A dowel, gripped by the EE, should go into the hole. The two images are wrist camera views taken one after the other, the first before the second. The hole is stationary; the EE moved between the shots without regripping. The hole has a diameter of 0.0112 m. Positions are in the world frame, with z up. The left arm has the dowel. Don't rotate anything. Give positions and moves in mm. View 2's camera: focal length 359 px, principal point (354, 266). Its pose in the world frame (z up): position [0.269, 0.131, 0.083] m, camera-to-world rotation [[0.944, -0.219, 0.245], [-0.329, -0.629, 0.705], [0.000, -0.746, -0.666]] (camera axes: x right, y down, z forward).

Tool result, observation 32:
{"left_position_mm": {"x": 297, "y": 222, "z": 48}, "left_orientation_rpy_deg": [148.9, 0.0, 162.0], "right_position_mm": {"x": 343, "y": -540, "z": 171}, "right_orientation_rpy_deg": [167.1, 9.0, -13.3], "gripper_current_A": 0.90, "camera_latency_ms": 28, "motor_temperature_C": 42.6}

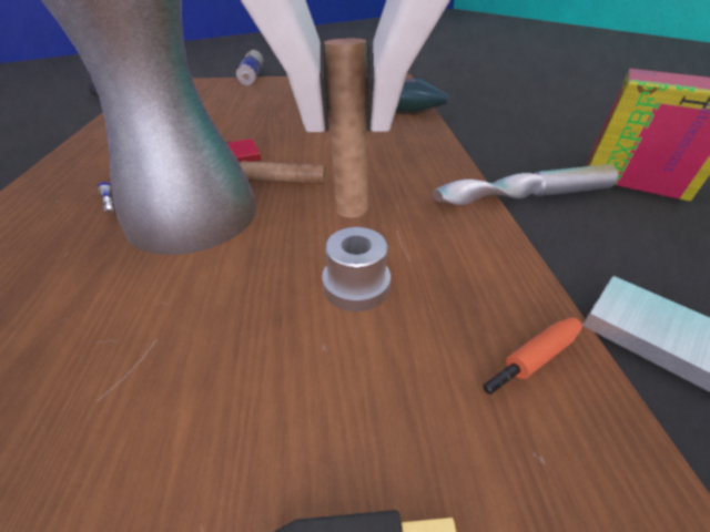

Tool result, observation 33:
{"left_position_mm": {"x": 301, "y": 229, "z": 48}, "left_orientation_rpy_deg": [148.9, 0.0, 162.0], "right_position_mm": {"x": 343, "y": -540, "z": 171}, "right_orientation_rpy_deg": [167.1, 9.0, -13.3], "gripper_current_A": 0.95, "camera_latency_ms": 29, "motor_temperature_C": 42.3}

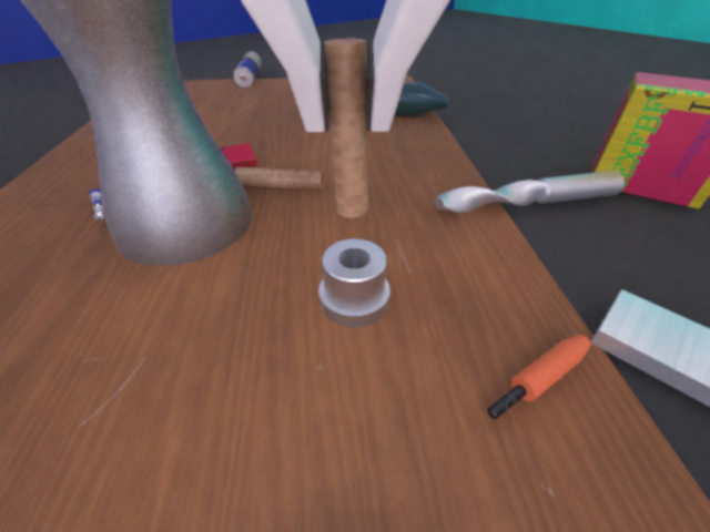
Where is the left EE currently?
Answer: {"x": 301, "y": 229, "z": 48}
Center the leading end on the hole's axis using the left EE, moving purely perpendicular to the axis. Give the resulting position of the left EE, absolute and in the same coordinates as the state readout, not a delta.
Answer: {"x": 299, "y": 222, "z": 48}
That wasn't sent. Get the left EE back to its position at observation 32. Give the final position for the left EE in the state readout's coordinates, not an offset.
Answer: {"x": 297, "y": 222, "z": 48}
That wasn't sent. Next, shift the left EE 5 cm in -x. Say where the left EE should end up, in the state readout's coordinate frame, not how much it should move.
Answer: {"x": 251, "y": 229, "z": 48}
